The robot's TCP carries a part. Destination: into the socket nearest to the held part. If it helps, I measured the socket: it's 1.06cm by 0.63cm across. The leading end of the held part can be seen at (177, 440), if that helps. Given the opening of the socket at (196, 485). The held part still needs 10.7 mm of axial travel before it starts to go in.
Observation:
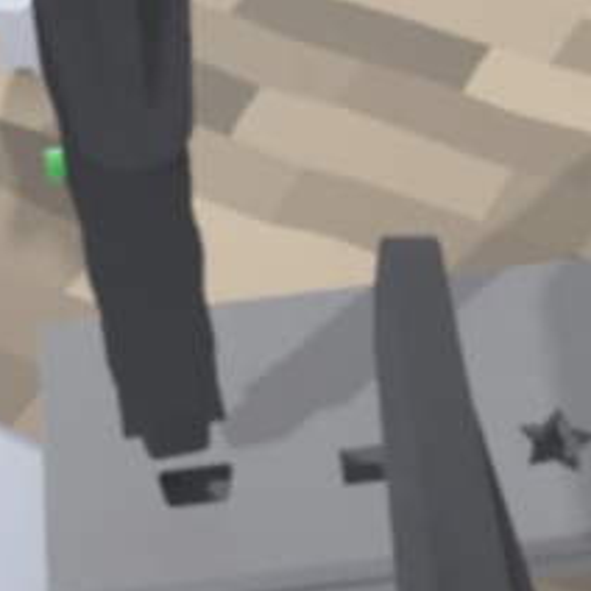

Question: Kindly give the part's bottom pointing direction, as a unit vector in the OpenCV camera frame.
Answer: [0.08, 0.66, 0.75]

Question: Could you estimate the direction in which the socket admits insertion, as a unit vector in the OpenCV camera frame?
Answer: [0.06, 0.64, 0.76]

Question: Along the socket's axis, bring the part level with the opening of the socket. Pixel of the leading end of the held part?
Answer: (183, 484)

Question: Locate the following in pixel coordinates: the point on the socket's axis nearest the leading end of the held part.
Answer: (190, 441)

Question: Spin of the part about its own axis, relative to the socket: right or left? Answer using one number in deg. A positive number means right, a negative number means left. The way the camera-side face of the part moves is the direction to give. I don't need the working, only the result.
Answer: 4

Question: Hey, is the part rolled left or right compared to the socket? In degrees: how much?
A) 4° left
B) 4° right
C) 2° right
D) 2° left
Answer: B

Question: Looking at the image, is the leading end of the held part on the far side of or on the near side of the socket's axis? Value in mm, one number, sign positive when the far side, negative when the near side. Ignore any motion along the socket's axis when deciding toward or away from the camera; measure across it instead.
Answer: 0.5

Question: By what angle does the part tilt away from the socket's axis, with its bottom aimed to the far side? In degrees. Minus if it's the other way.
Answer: -1
